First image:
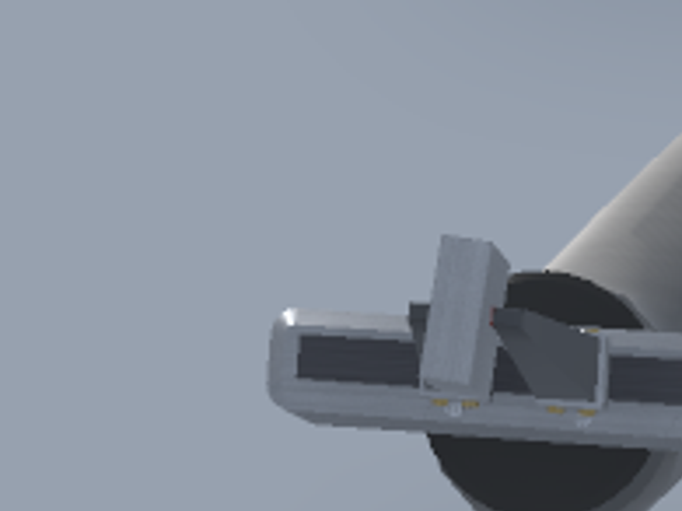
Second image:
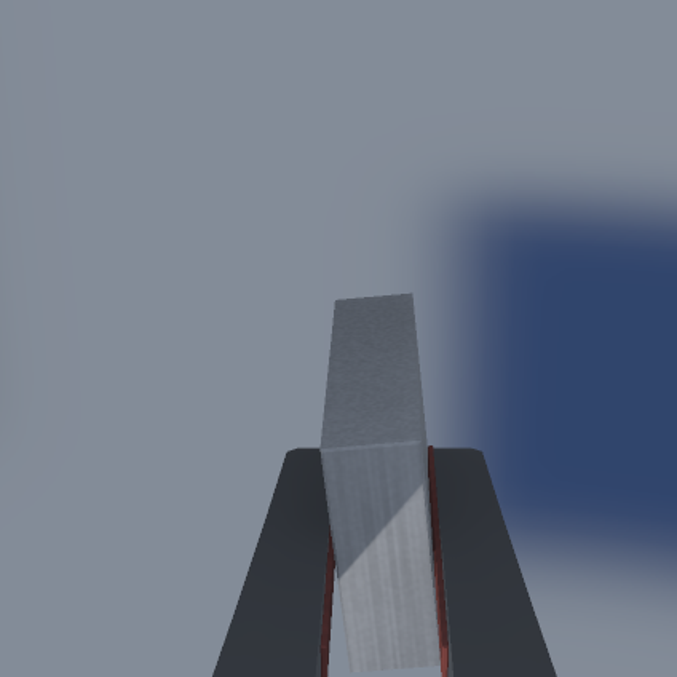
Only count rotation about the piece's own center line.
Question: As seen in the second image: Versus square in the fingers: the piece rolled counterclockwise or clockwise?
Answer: Counterclockwise
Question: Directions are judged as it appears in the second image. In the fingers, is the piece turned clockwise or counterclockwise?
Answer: Counterclockwise
